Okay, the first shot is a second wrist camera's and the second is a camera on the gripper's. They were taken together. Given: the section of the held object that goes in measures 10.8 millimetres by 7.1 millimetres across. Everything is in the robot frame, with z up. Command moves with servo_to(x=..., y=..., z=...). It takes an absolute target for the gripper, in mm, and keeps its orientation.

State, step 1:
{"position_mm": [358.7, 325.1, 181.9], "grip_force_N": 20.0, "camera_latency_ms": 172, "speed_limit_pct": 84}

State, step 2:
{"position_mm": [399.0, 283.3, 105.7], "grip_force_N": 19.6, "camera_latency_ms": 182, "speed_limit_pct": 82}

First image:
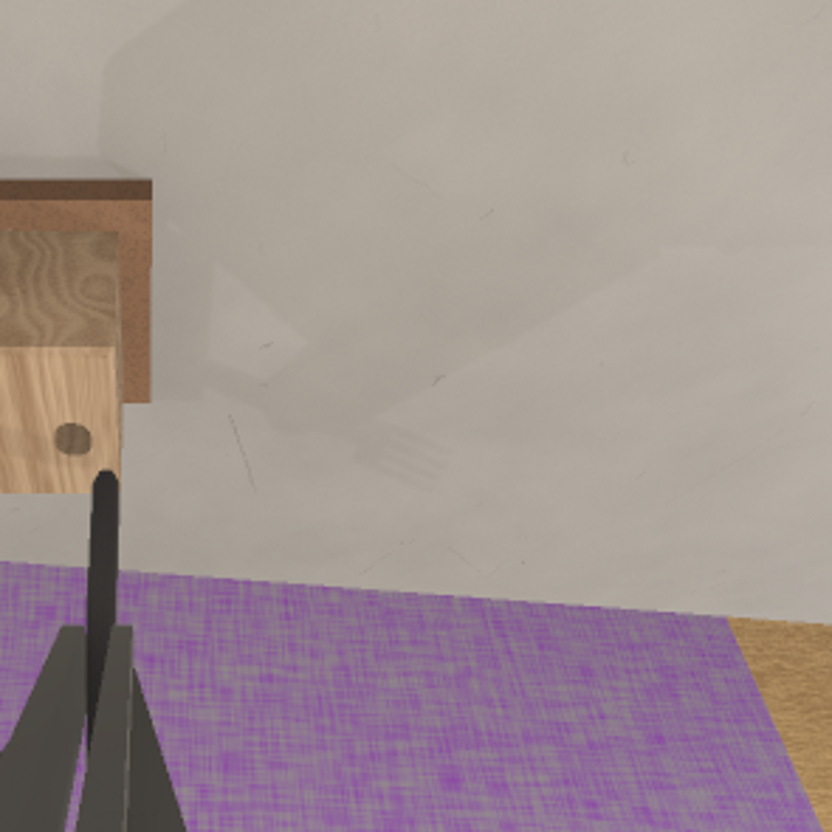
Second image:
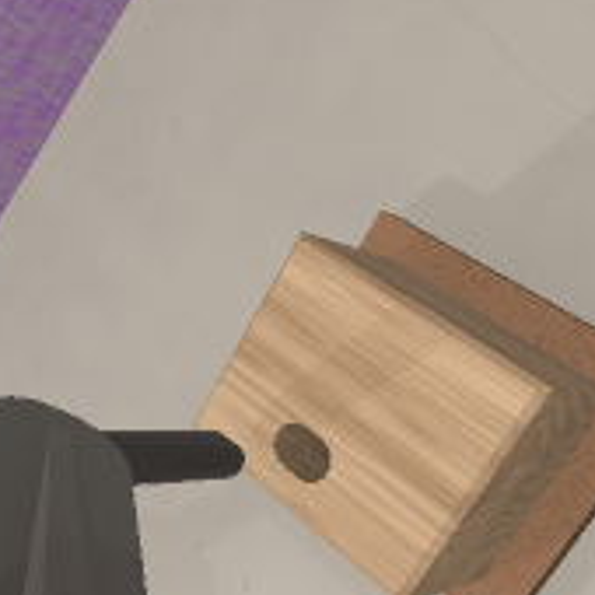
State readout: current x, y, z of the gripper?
[399.0, 283.3, 105.7]
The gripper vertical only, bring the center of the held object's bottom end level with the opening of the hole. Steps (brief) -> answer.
Now at [399.0, 283.3, 105.7]
Move by [0.0, 0.0, -3.6]
x: 399.0 + 0.0 = 399.0
y: 283.3 + 0.0 = 283.3
z: 105.7 - 3.6 = 102.1
=> servo_to(x=399.0, y=283.3, z=102.1)
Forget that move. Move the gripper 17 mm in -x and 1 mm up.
servo_to(x=382.0, y=283.3, z=106.7)
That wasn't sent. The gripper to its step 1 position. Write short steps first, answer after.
Now at [399.0, 283.3, 105.7]
Move by [-40.3, 41.8, 76.2]
x: 399.0 - 40.3 = 358.7
y: 283.3 + 41.8 = 325.1
z: 105.7 + 76.2 = 181.9
=> servo_to(x=358.7, y=325.1, z=181.9)
